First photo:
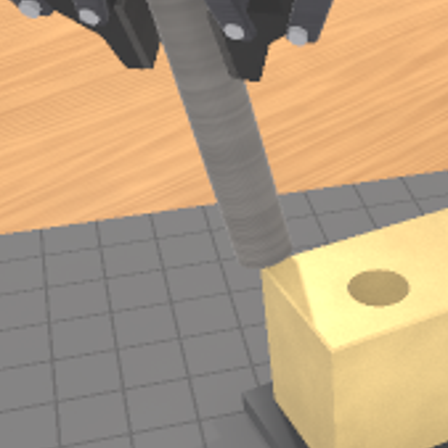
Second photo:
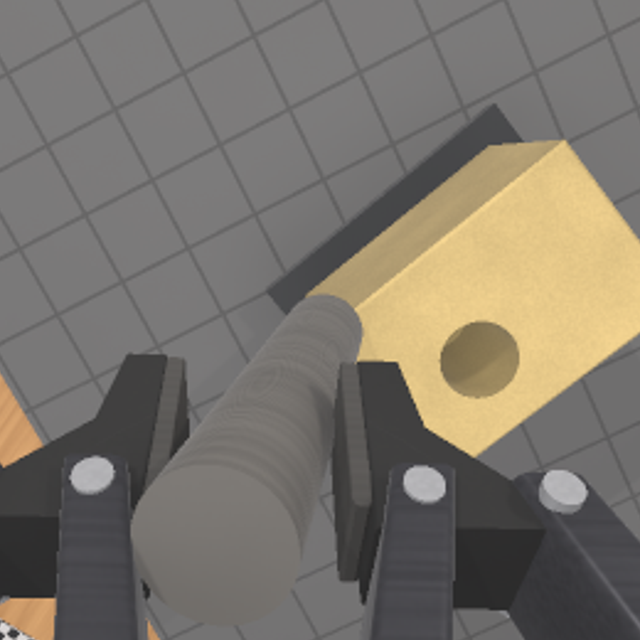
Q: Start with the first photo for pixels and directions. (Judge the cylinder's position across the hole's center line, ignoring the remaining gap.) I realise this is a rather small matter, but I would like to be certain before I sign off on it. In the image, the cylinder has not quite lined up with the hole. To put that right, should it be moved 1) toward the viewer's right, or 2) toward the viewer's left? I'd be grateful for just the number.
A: 1
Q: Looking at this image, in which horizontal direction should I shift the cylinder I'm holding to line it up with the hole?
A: To the right.
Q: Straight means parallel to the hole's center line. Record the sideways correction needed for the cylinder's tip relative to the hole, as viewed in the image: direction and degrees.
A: Left, 11°
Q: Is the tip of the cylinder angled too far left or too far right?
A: Too far right
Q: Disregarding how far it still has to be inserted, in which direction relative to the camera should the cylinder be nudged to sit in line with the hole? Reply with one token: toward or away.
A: toward
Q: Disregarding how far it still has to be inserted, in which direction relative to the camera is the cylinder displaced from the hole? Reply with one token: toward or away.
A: away
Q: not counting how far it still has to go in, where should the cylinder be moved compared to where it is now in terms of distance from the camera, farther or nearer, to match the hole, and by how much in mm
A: nearer, 15.8 mm
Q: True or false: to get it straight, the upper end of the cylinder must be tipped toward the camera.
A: True
